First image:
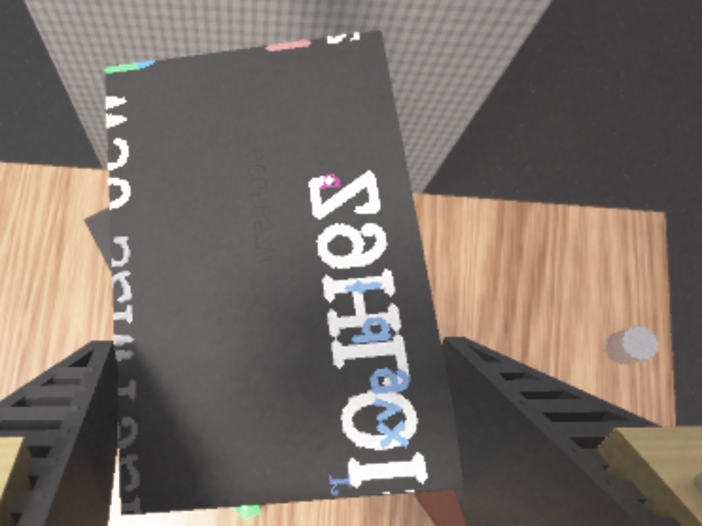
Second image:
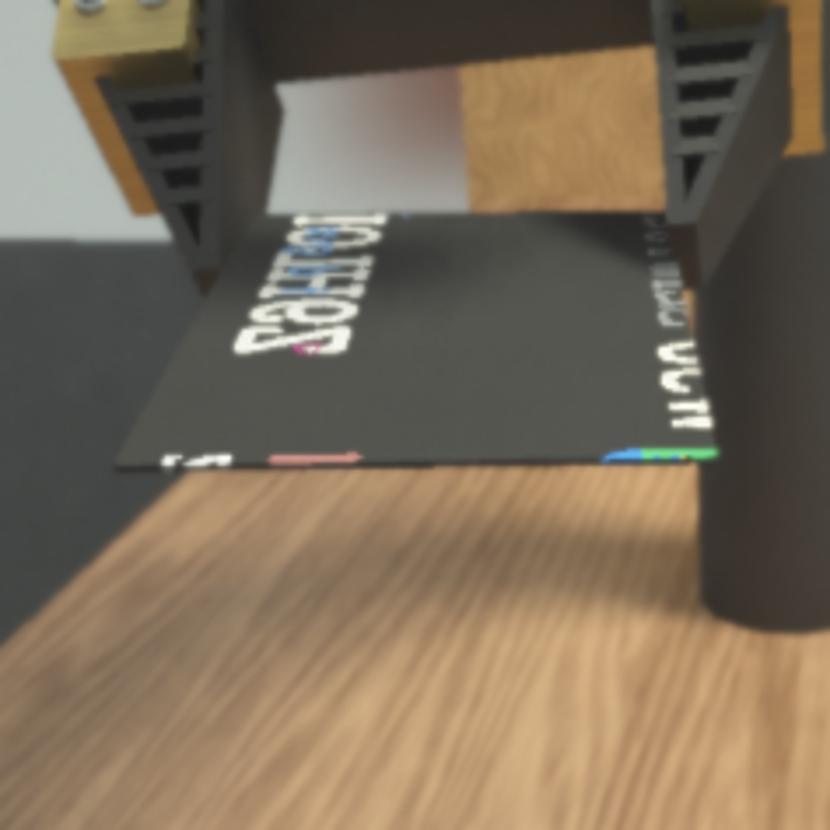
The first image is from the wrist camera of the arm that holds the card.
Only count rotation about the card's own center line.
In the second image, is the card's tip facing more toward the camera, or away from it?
toward

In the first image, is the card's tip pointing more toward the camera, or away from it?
away

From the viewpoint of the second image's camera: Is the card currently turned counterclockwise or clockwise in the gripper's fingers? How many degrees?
clockwise, 6 deg

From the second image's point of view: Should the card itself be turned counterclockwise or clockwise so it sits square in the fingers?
counterclockwise
